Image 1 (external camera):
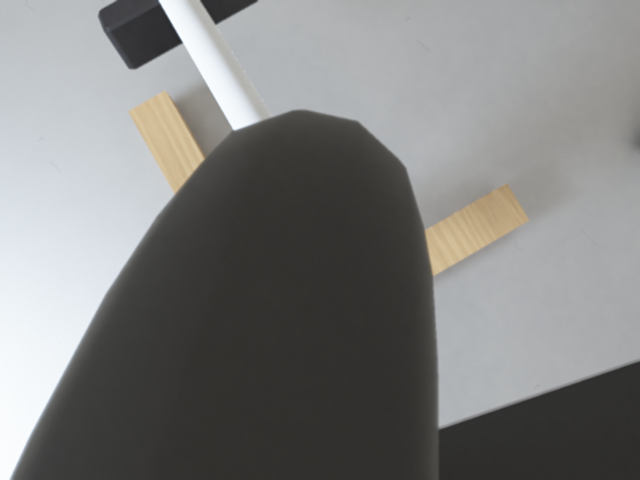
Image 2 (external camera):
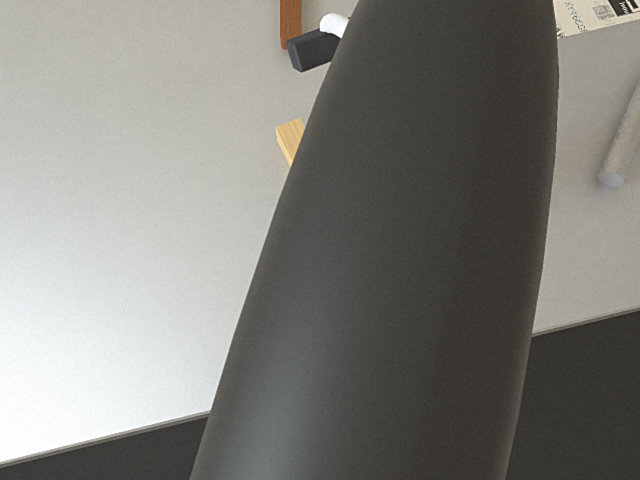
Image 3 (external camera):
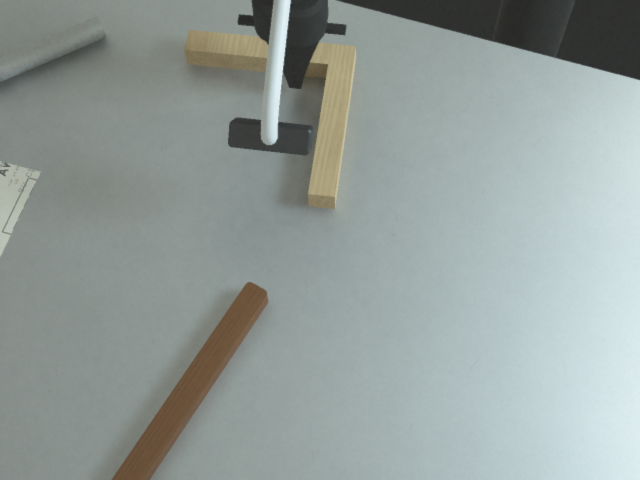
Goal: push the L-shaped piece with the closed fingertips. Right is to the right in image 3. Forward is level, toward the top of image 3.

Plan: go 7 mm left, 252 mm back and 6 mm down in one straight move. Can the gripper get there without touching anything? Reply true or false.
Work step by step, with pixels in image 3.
Path of the gripper's tip: (295, 85) to (284, 329)
Height above the table: 12 mm to 7 mm
Nothing is in the way.
Answer: true
